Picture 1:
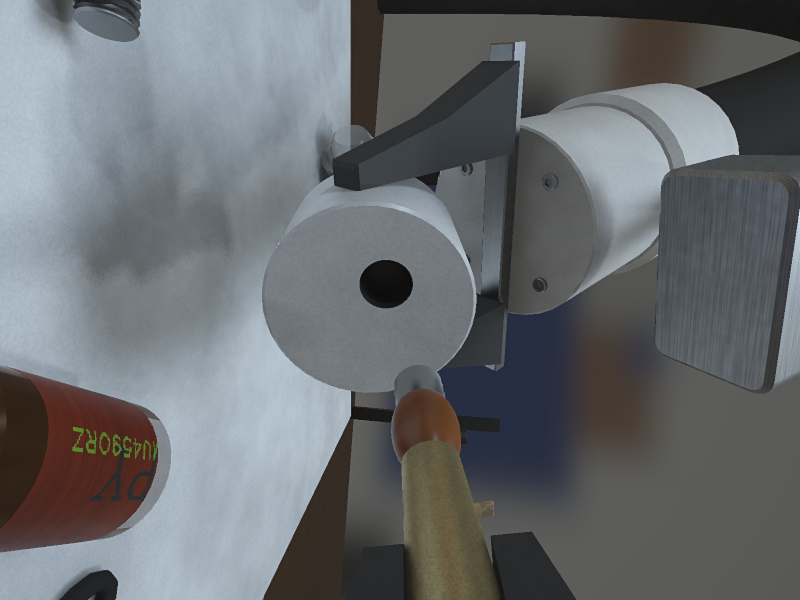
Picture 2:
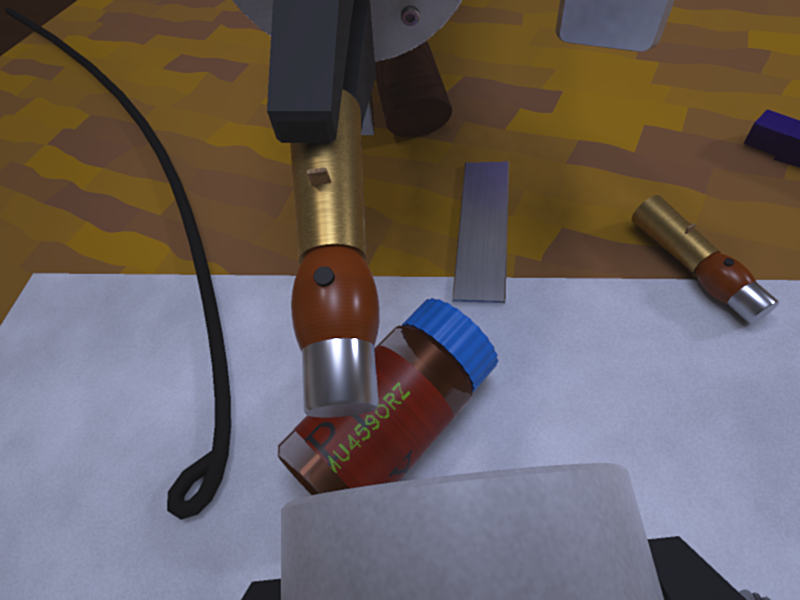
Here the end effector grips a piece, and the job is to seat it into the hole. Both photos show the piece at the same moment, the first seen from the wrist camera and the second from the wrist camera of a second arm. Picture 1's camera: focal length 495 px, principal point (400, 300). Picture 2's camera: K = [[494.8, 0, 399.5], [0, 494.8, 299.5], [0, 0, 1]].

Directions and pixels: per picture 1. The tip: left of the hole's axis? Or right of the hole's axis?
right
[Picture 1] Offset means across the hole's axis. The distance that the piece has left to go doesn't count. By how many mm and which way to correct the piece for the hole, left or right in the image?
5.8 mm left
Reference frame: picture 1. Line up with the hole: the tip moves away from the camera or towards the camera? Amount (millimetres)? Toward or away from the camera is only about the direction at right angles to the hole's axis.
20.0 mm towards
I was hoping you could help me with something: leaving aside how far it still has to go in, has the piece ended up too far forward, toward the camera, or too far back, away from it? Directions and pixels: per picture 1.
back
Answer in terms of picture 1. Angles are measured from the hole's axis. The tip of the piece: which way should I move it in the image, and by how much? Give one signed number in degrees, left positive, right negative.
-2°
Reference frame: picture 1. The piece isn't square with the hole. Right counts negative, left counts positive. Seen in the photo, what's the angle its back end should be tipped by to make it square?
2°
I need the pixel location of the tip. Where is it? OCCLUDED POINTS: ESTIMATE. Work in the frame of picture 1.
(417, 383)
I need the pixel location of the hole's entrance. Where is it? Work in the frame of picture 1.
(386, 284)
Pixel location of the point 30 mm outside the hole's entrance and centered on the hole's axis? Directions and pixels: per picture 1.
(386, 356)
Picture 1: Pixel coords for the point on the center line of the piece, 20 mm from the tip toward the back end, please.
(427, 445)
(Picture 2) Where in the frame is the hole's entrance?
(490, 481)
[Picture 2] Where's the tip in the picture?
(341, 410)
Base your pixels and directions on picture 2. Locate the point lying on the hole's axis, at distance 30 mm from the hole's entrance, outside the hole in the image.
(459, 294)
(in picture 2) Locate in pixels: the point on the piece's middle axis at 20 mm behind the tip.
(334, 284)
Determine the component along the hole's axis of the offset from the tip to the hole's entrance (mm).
11.5
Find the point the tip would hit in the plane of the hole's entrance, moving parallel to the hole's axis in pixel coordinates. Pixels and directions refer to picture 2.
(346, 495)
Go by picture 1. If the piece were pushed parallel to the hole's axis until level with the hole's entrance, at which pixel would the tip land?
(414, 356)
